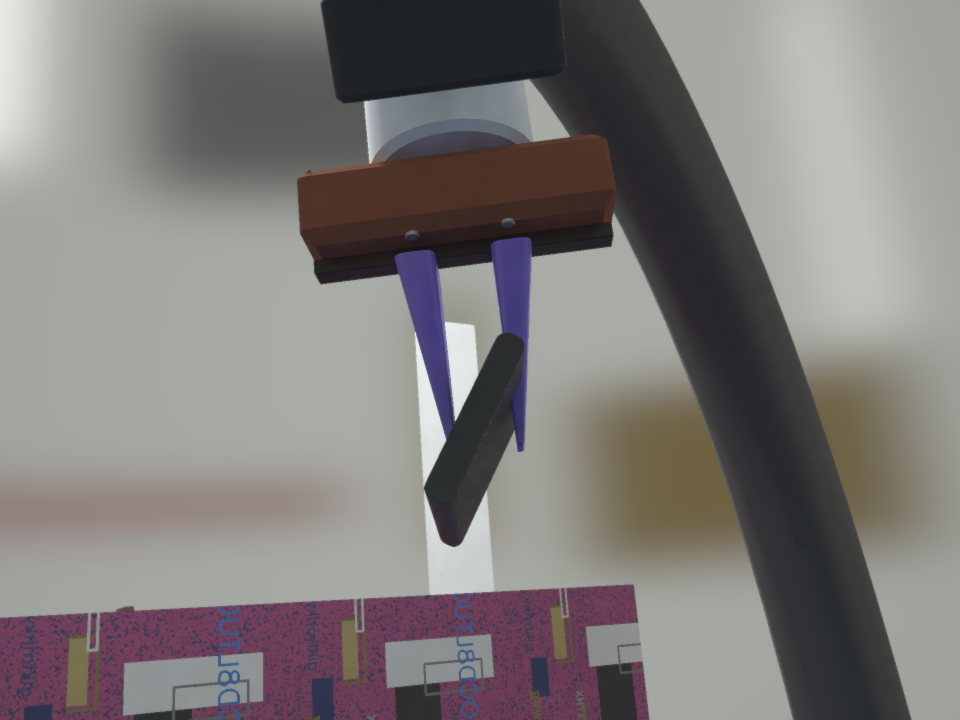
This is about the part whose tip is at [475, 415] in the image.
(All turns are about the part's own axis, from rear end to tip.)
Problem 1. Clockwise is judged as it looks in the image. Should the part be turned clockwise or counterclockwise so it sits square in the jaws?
counterclockwise

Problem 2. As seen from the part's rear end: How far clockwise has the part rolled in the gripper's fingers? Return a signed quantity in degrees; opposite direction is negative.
-31

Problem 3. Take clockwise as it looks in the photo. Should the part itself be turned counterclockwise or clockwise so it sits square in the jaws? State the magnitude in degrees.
counterclockwise, 31°

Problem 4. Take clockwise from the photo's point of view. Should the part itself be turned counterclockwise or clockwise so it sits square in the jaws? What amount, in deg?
counterclockwise, 31°
